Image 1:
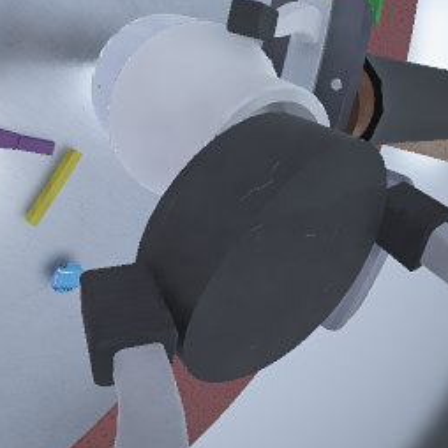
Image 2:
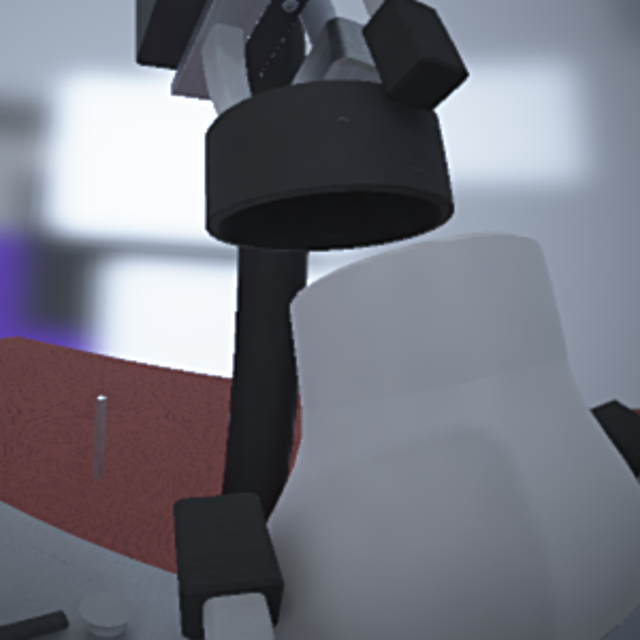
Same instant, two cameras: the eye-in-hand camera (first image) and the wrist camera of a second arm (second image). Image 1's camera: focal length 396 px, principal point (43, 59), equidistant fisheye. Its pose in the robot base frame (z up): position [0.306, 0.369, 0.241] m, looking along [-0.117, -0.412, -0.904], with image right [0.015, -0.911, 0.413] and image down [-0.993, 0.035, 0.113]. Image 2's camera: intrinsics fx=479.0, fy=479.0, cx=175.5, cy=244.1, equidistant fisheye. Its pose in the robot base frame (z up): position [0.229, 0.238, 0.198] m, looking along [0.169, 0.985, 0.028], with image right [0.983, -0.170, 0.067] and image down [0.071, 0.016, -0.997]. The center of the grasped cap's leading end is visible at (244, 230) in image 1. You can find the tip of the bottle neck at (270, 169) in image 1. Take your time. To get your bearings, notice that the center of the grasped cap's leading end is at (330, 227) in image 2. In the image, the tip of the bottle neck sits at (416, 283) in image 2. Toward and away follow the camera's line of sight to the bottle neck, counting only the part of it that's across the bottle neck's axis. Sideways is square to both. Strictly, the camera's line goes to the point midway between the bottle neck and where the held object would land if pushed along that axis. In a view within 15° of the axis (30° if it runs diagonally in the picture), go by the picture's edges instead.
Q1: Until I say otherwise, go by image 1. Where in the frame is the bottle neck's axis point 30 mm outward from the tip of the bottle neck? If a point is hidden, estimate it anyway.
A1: (357, 239)
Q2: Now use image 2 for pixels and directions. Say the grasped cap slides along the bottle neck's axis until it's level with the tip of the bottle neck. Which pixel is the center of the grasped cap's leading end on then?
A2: (345, 312)
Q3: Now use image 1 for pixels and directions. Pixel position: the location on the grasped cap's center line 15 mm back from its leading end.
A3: (299, 273)
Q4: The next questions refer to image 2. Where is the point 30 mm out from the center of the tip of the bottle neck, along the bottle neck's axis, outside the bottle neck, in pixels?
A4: (370, 113)
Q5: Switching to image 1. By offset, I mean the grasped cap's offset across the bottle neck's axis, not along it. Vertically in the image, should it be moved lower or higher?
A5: Higher
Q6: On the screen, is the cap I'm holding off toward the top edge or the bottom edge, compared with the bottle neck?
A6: bottom
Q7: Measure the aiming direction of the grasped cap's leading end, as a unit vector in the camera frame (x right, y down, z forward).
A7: [-0.23, -0.15, 0.96]
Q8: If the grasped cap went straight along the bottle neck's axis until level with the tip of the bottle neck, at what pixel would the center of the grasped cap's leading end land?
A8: (210, 191)
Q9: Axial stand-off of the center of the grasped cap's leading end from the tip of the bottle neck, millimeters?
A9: 15.4 mm
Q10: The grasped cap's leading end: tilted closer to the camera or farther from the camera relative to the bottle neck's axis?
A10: closer
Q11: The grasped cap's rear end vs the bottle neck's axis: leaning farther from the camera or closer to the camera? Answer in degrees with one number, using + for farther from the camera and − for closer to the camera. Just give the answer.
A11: +7
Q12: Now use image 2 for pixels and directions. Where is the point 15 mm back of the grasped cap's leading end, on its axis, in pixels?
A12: (323, 148)
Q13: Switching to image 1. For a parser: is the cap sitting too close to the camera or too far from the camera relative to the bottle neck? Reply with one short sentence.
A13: It is too close to the camera.
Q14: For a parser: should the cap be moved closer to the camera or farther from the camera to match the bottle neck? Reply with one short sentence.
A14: It should be moved farther from the camera.
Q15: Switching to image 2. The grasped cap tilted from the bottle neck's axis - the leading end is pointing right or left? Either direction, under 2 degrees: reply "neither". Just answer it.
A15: left
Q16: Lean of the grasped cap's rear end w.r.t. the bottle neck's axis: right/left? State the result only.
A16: right
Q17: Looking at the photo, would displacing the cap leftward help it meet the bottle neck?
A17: No
